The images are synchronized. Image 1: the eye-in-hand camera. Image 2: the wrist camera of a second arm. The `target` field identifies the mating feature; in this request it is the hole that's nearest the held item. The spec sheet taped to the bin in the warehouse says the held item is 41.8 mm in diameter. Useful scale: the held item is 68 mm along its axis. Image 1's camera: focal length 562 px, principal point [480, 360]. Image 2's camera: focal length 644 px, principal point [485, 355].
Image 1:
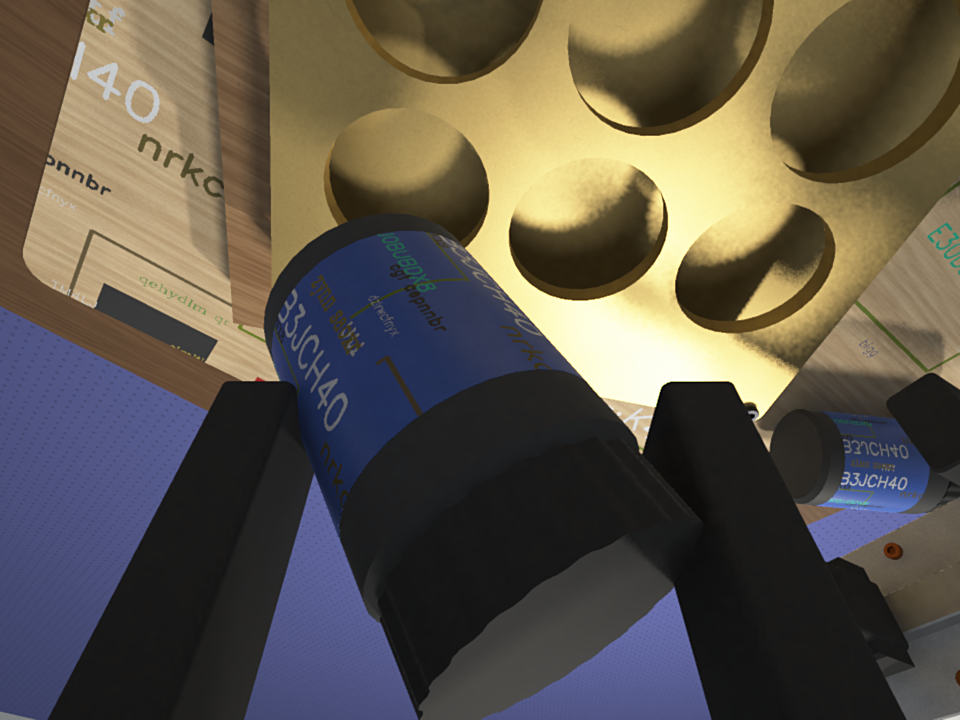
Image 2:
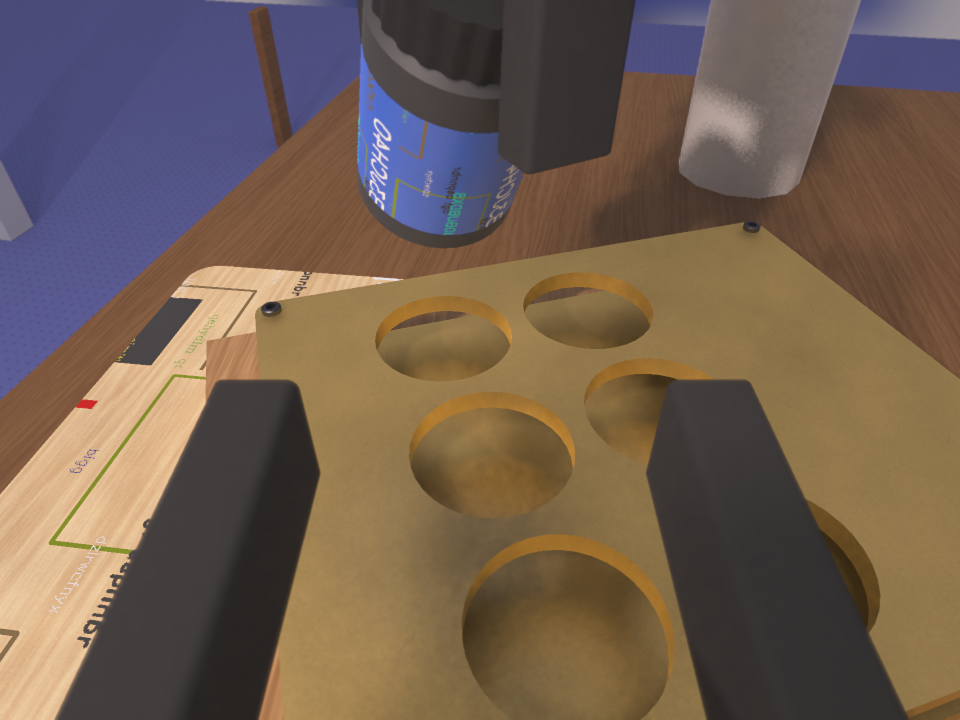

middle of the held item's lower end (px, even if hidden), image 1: [373, 308]
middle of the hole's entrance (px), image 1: [407, 194]
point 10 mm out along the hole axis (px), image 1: [402, 211]
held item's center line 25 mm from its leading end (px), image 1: [425, 392]
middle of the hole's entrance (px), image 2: [443, 335]
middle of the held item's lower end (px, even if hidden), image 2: [436, 184]
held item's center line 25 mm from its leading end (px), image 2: [450, 119]
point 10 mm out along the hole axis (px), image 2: [442, 310]
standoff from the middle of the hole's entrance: 51.4 mm
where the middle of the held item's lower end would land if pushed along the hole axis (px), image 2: [443, 334]
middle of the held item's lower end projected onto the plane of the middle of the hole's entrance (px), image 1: [405, 194]

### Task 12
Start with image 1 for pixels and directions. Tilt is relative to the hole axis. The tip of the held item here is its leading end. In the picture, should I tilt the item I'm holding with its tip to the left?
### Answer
No

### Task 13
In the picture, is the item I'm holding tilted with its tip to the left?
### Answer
Yes

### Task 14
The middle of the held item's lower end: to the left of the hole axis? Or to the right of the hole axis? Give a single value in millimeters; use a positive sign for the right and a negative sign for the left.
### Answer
-0.3
